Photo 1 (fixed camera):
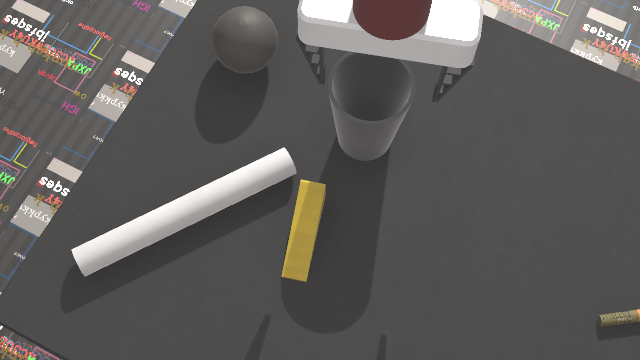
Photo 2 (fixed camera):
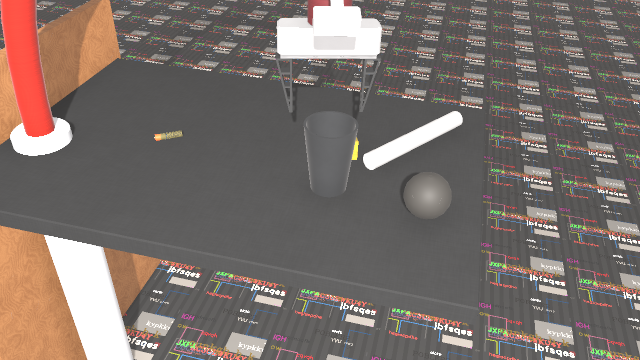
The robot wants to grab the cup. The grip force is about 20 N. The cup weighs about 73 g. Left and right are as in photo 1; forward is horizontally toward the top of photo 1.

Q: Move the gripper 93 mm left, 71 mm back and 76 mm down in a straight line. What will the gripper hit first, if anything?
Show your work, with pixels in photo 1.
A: Path of the gripper's tip: (378, 90) to (270, 200)
Height above the table: 121 mm to 44 mm
Nothing is in the way.
Answer: Nothing
